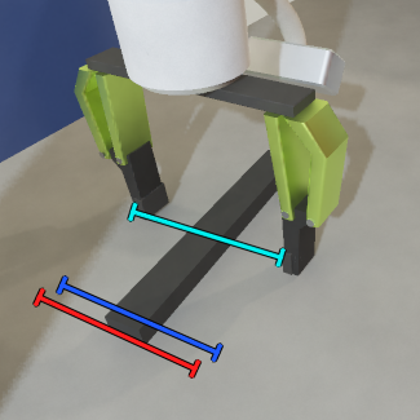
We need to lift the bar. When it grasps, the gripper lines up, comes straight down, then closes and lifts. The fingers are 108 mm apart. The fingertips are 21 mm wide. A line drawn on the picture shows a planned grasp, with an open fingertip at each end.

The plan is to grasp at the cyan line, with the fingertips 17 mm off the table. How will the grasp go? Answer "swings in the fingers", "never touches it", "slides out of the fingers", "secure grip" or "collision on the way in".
never touches it
